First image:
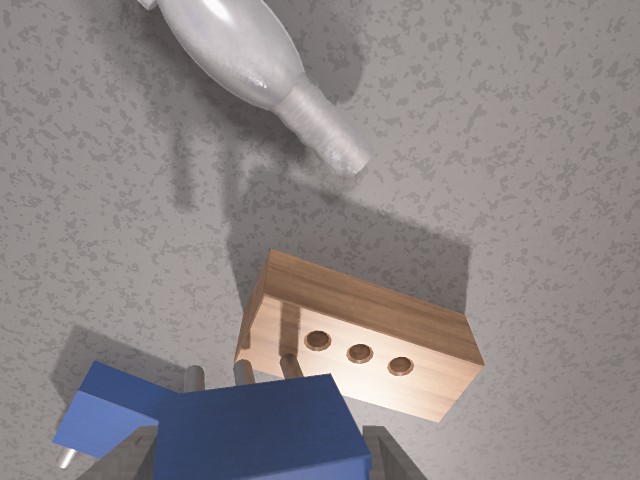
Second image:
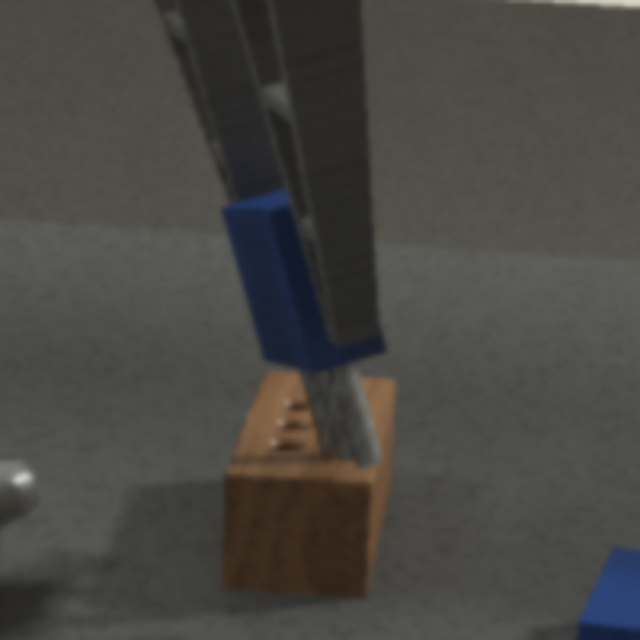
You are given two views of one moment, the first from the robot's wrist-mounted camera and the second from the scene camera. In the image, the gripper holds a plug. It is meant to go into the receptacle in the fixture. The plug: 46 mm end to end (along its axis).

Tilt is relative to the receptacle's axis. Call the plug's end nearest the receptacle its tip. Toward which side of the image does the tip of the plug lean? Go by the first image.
Left
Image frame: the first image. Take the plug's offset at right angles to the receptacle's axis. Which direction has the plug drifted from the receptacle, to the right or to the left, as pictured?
It has drifted to the left.
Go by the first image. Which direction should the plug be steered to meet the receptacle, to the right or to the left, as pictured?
It should be steered to the right.
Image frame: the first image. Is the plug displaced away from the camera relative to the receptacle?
Yes
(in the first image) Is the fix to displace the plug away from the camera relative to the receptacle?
No
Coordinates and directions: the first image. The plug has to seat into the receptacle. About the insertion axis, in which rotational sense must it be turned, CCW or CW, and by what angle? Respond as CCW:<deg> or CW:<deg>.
CW:21
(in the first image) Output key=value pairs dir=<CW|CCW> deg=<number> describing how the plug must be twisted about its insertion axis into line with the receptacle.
dir=CW deg=21
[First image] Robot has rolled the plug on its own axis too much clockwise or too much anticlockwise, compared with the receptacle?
anticlockwise
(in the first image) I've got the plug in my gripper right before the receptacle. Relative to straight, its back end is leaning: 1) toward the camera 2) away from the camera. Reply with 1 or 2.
1
